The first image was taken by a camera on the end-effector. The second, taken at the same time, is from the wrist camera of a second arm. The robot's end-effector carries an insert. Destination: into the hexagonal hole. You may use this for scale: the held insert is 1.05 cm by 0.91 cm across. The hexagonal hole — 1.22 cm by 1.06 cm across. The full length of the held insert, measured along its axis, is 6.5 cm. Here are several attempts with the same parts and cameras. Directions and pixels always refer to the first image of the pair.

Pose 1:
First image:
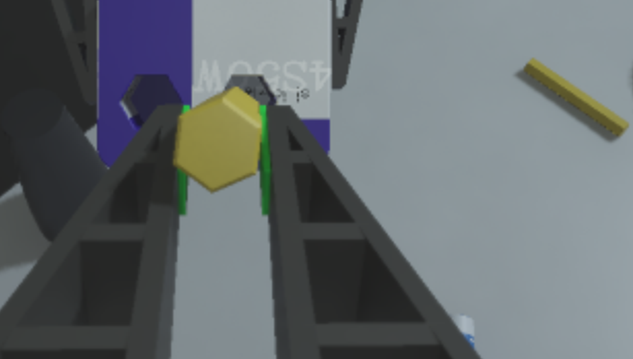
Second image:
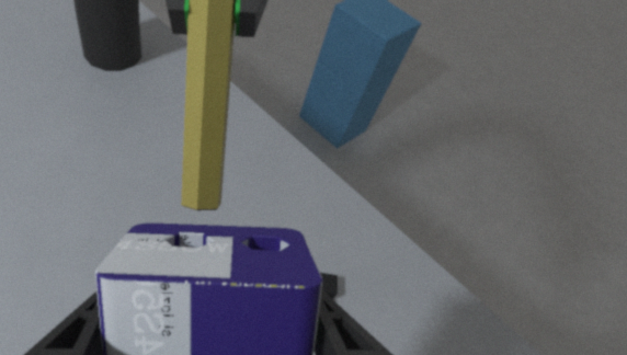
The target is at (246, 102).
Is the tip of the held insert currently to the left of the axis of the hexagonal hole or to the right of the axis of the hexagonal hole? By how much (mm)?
left, 2.9 mm
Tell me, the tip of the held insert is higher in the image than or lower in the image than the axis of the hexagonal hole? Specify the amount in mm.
lower, 1.8 mm
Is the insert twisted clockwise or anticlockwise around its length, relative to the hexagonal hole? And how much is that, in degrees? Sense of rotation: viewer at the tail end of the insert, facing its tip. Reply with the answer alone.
anticlockwise, 23.5°

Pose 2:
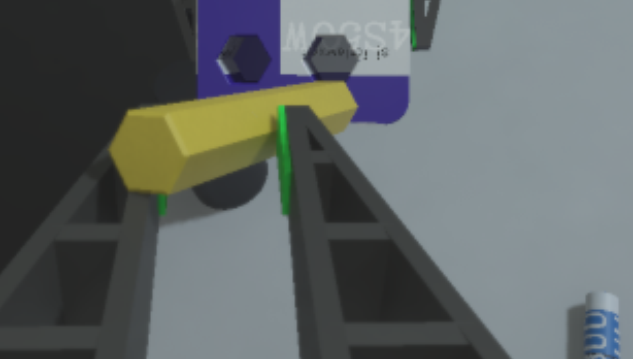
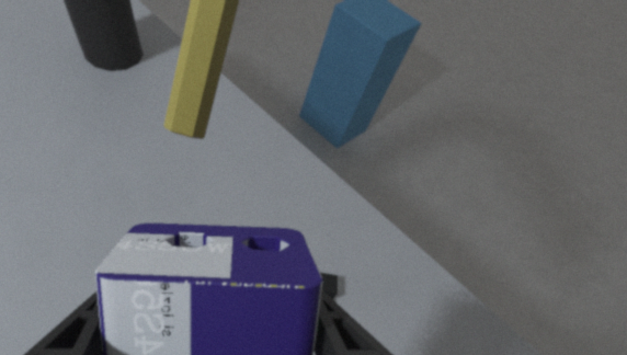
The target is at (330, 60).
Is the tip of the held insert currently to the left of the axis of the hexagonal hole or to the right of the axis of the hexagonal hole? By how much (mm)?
right, 2.2 mm
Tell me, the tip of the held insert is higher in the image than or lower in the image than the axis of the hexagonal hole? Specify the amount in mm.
lower, 8.2 mm
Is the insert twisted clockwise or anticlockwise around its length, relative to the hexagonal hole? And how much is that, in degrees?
clockwise, 0.2°

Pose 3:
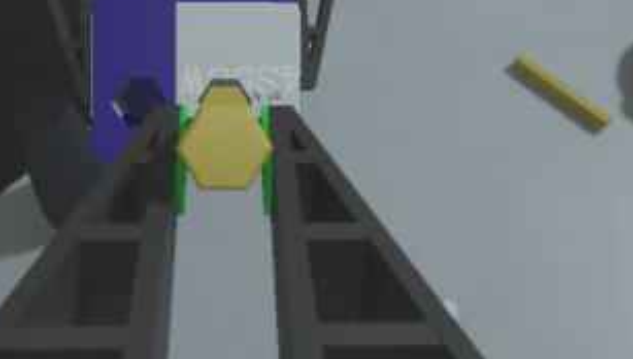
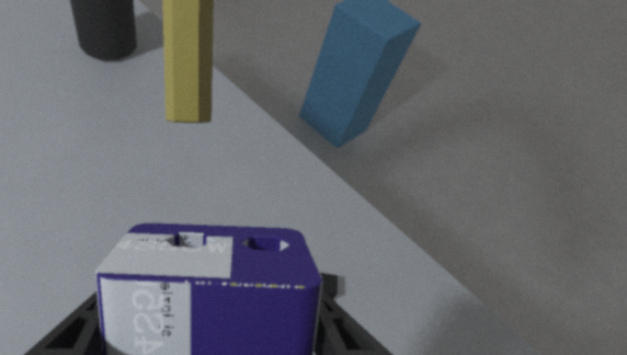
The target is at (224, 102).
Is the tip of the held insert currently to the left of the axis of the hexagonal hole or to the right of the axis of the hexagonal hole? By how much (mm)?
0.0 mm
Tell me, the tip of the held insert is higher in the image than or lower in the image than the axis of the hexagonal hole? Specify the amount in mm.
0.0 mm
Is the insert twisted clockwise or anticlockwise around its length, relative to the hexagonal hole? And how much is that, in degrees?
0.0°

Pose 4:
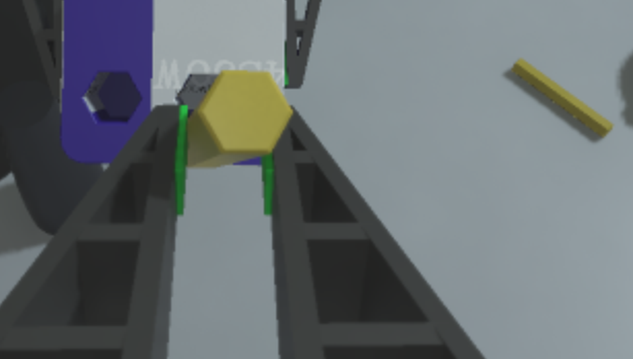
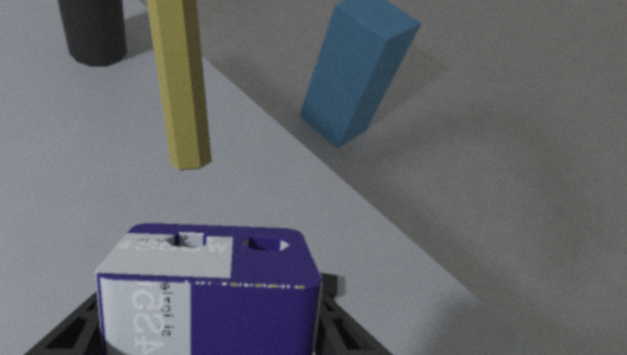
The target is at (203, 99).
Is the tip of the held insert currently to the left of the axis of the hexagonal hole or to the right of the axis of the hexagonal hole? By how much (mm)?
0.0 mm
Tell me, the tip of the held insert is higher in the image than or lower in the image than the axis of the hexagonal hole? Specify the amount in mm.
lower, 7.5 mm
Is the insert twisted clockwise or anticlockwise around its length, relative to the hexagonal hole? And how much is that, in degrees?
anticlockwise, 1.0°
